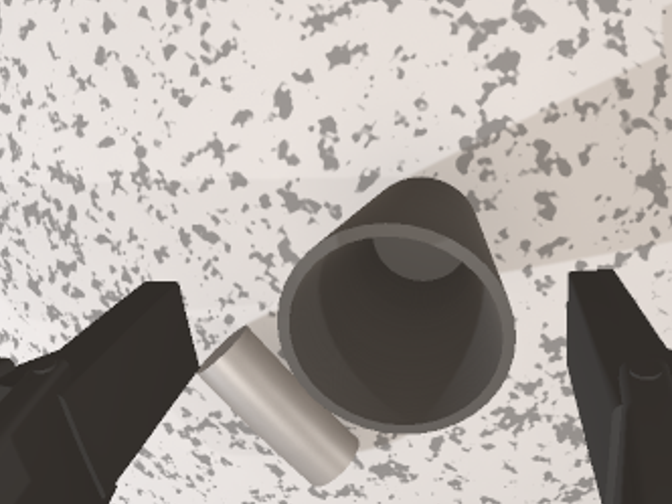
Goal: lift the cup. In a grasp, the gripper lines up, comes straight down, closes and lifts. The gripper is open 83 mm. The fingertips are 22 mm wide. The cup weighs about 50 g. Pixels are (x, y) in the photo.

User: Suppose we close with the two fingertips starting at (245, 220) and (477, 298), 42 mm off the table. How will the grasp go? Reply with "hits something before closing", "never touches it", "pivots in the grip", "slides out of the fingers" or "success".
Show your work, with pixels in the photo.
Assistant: Way in: a finger hits the cup at (508, 372).
Answer: hits something before closing
